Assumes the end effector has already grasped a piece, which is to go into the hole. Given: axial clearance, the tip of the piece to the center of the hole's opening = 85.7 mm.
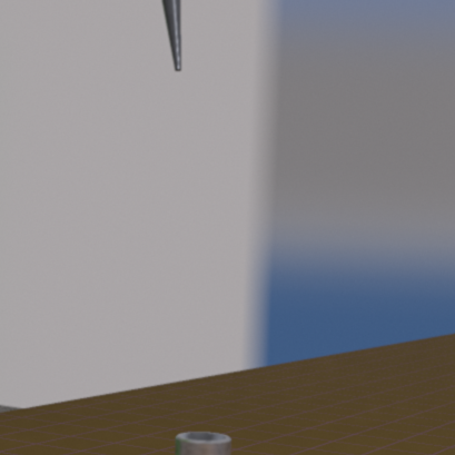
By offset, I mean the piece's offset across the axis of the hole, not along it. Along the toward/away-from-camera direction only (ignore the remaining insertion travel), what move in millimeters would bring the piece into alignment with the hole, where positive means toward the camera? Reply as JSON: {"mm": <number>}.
{"mm": 8}
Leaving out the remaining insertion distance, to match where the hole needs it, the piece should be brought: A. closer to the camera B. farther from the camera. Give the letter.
A
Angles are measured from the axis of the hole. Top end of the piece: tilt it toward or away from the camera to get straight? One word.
toward
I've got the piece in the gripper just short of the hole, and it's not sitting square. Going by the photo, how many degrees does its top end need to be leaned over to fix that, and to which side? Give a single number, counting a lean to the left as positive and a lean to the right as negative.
-8°
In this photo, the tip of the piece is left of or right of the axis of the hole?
left
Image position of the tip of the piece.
[178, 70]
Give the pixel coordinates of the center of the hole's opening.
[203, 436]
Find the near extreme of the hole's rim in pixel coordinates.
[203, 440]
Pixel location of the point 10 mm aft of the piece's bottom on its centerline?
[174, 31]
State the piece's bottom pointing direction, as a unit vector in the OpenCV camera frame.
[0.10, 0.97, -0.21]
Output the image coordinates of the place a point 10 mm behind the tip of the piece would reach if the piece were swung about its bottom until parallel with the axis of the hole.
[179, 27]
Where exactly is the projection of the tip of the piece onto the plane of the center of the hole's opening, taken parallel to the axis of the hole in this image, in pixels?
[163, 429]
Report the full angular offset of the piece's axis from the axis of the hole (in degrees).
17
